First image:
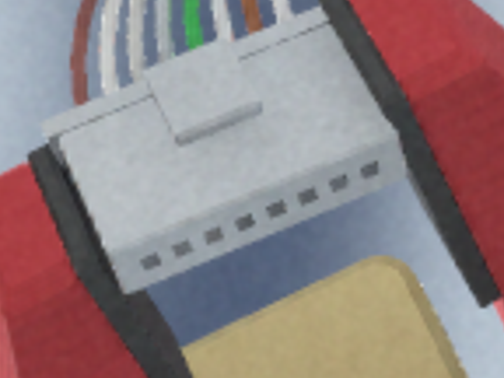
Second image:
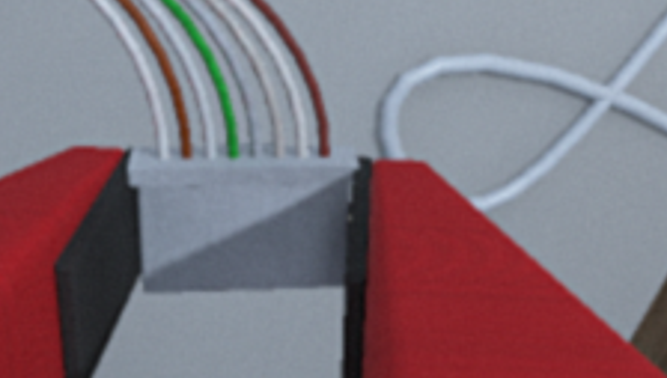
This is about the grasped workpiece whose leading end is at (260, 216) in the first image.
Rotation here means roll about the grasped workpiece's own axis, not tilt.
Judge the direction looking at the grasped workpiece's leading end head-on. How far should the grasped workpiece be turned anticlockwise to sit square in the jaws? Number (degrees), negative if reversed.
8
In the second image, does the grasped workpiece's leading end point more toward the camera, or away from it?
away
